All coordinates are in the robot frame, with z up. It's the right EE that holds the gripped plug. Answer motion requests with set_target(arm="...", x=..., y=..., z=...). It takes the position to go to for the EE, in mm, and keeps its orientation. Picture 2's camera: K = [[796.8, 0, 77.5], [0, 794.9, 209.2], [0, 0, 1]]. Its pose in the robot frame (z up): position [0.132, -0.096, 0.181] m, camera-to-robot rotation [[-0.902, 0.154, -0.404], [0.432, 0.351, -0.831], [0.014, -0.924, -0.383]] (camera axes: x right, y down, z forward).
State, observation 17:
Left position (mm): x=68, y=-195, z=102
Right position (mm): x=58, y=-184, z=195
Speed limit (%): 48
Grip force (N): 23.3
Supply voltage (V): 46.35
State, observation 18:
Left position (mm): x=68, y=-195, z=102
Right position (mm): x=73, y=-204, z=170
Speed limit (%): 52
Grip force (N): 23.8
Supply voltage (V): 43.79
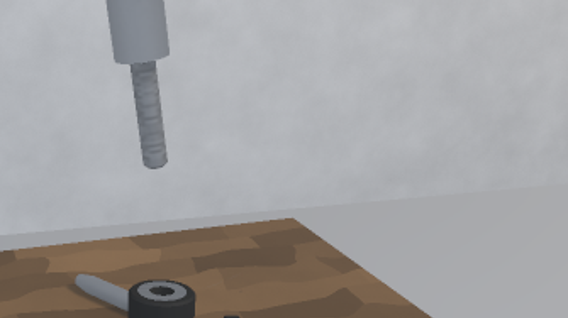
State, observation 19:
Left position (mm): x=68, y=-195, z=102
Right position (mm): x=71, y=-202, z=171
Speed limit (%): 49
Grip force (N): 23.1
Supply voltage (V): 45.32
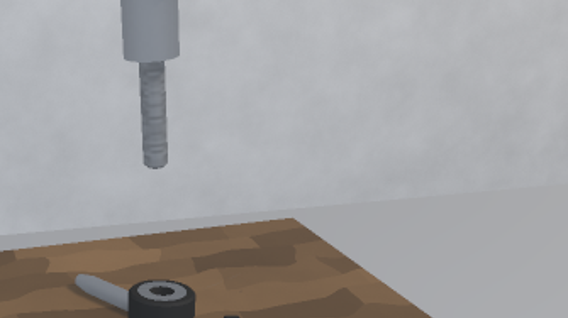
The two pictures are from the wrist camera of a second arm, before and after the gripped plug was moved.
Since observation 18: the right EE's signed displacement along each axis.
x=-2, y=2, z=1
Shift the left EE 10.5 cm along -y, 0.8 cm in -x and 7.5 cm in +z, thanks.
set_target(arm="left", x=60, y=-300, z=177)
